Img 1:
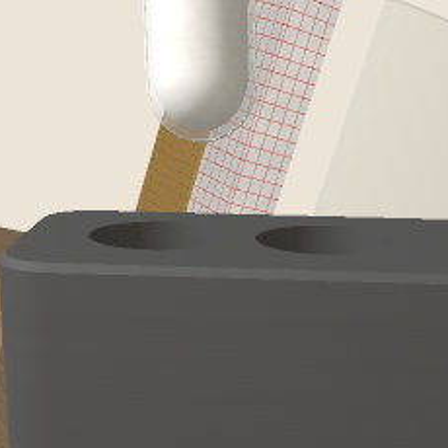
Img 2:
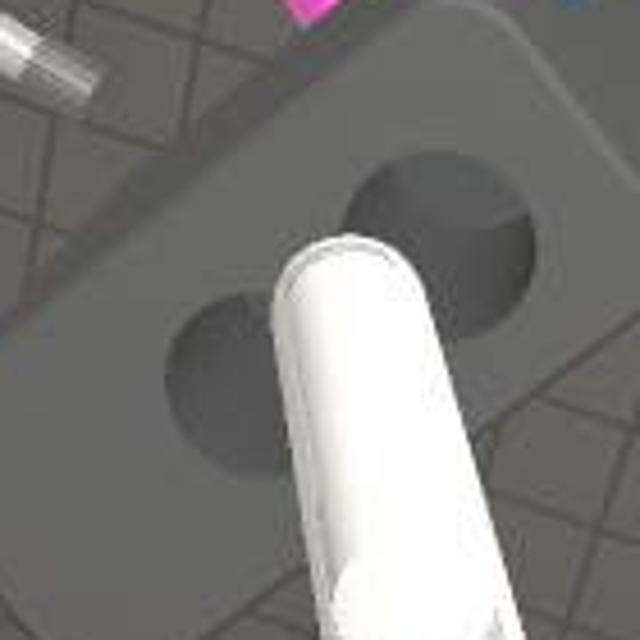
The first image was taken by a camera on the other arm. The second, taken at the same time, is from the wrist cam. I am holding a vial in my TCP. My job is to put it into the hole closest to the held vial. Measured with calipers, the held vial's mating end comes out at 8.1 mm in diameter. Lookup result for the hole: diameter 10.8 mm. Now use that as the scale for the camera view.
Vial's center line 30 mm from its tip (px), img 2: [401, 546]

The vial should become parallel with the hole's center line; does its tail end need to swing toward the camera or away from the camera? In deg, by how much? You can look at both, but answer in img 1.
Toward, 13.7 degrees
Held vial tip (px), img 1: [203, 141]
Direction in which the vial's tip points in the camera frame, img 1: [0.03, 0.99, 0.15]
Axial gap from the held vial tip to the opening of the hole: 7.4 mm
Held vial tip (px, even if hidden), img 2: [342, 285]
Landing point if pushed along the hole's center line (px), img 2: [358, 253]
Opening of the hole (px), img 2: [437, 247]
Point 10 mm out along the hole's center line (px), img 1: [157, 100]

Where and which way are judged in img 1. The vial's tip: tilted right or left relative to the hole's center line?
Right
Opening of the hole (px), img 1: [158, 234]

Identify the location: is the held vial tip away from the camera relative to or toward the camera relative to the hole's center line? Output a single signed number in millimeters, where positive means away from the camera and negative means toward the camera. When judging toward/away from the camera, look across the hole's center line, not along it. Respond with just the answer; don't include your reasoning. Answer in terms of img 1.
-2.8

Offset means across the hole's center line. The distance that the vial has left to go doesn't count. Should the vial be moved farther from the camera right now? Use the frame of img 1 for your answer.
Yes
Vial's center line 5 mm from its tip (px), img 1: [201, 69]

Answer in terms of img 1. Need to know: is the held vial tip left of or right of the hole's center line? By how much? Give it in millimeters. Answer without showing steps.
Right, 3.4 mm

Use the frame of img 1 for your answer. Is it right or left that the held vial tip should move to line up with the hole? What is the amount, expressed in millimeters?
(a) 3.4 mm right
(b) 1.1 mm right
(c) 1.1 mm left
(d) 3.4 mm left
d
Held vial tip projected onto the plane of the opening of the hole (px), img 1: [203, 242]

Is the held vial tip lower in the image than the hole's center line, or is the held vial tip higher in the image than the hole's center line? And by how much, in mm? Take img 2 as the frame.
Lower, 0.4 mm
